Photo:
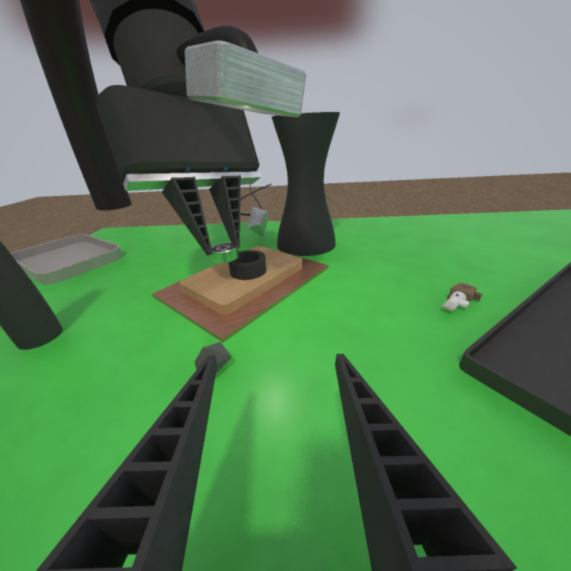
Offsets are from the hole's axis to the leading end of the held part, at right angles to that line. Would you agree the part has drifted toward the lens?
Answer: Yes

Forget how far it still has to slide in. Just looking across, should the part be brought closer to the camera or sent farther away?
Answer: farther away

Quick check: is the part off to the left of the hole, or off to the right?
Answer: It's off to the left.

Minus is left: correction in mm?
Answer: 19 mm

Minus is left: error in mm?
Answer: -19 mm
